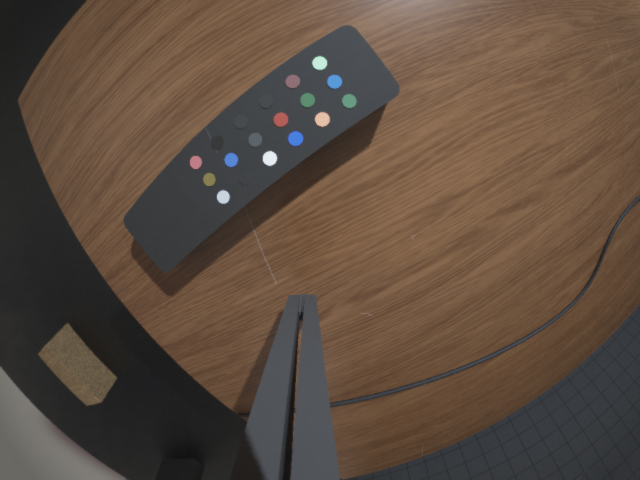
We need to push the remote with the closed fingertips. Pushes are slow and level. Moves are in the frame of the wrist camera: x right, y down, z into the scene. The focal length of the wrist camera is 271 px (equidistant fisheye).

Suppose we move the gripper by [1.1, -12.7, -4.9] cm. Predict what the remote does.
It slides, and turns counterclockwise by about 25° (seen from above).

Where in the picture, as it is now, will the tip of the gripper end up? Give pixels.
[319, 58]

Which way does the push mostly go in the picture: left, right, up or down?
up

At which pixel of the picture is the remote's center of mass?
[241, 153]

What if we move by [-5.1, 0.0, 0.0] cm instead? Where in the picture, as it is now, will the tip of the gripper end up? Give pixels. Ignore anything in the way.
[223, 296]

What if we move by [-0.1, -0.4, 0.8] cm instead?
[301, 289]
